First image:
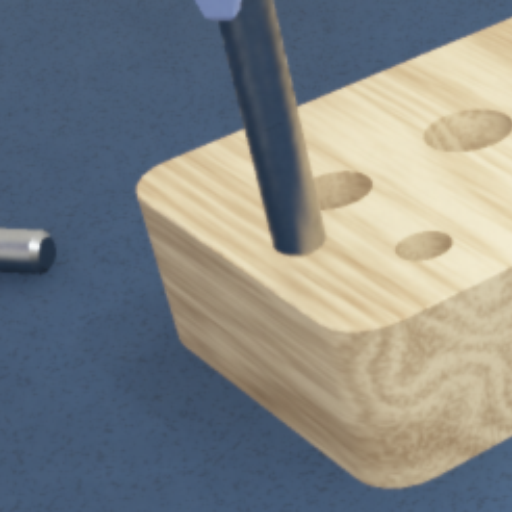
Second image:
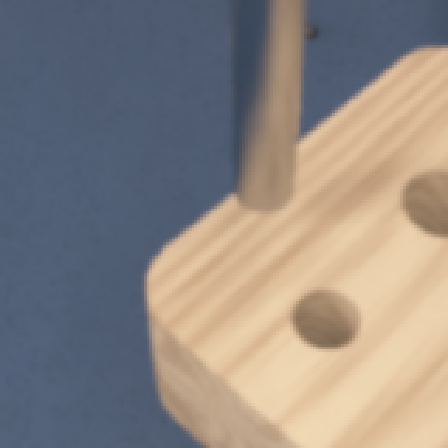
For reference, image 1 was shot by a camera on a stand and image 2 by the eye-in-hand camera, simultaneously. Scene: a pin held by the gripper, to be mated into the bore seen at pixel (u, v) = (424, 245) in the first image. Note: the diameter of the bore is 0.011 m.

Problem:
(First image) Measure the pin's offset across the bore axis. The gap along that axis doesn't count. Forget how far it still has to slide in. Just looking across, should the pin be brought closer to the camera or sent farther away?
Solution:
farther away
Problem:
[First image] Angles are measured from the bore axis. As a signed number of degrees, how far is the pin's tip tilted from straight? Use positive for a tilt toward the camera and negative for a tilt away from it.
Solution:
-2.5°
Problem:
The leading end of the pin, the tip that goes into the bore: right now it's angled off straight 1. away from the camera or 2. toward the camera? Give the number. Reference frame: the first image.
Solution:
1
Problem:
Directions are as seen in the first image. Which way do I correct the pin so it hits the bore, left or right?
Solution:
right
